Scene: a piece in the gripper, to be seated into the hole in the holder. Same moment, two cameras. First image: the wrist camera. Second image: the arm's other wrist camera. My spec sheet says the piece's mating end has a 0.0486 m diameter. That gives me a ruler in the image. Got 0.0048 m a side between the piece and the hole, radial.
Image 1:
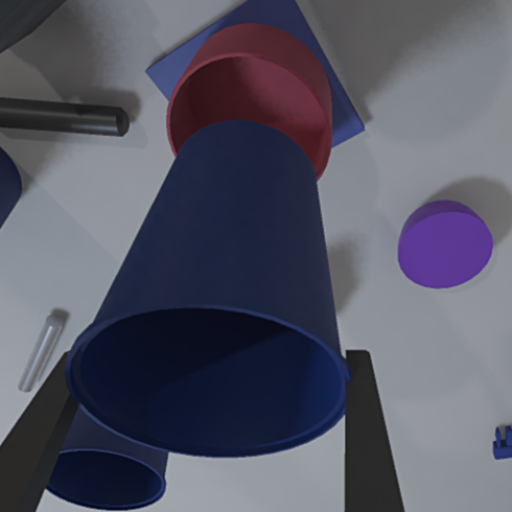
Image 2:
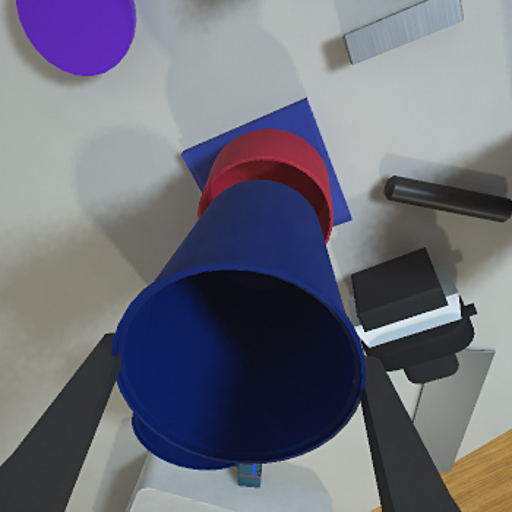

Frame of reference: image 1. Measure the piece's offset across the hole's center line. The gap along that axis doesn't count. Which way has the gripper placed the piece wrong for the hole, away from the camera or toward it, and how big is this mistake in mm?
Away from the camera, 5.1 mm.
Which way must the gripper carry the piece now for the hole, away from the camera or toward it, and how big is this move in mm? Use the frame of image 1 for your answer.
Toward the camera, 5.1 mm.
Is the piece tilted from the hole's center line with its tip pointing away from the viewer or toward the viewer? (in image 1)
toward
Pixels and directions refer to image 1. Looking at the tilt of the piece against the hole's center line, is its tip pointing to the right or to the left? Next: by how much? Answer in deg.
3° left
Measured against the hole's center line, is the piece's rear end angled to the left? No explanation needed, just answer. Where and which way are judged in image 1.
no
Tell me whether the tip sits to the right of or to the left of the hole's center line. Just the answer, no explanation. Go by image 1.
right
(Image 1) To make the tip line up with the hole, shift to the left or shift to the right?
left
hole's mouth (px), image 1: x=250, y=139
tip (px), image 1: x=246, y=185
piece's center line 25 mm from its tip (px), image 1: x=239, y=232
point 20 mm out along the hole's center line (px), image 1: x=243, y=164
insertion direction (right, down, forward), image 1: [-0.03, -0.67, 0.74]
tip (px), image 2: x=260, y=238
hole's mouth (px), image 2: x=264, y=221
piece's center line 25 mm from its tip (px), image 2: x=255, y=267
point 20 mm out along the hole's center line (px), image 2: x=261, y=244
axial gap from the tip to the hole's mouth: 24.6 mm
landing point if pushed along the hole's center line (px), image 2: x=264, y=210
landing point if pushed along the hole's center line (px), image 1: x=254, y=153
